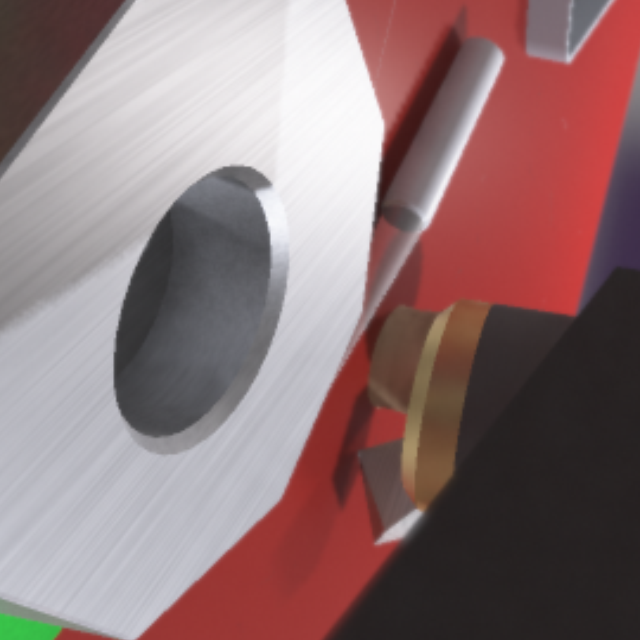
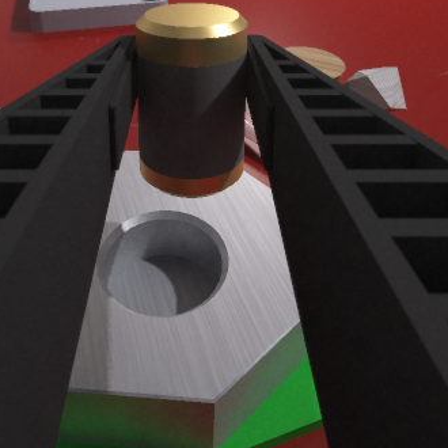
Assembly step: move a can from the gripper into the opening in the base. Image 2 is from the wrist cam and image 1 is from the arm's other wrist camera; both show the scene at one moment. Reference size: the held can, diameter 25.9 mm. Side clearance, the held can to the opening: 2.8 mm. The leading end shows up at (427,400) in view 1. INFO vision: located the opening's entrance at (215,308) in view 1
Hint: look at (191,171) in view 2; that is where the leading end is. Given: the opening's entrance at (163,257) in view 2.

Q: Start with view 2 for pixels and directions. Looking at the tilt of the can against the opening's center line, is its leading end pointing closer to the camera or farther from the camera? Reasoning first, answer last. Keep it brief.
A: Leading end at (191,171)
30 mm back along its center line: (191,58)
If it were straight, that would be at (192,64)
The difference has a component of 6.6 px farther from the camera
At about 1.92 px/mm, that's 6.6 / 1.92 = 3.4 mm
Its tail end leans asin(3.4 / 30) = 7° that way, so its leading end points closer to the camera
Answer: Closer
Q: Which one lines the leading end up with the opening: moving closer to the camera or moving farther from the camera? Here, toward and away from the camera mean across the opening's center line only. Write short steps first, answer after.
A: View 2: leading end at (191,171), opening at (163,257)
View 1: leading end at (427,400), opening at (215,308)
Let g be the gap along the axis, d the offset away from view 2's camera, and s the offset to the right in view 2
s ≈ 7.4 mm
In view 2 it looks 19.1 mm out along the axis: 0.69 g + 0.73 d - 0.03 s = 19.1
In view 1 it looks 25.5 mm out along the axis: 0.88 g + 0.41 d + 0.22 s = 25.5
Solving: g = 26.4 mm, d = 1.5 mm
Answer: Closer
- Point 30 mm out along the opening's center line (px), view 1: (458,359)
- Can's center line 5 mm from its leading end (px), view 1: (467,405)
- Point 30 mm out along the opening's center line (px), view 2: (161,164)
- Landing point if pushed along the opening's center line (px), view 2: (190,251)
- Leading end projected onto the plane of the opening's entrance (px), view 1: (222,356)
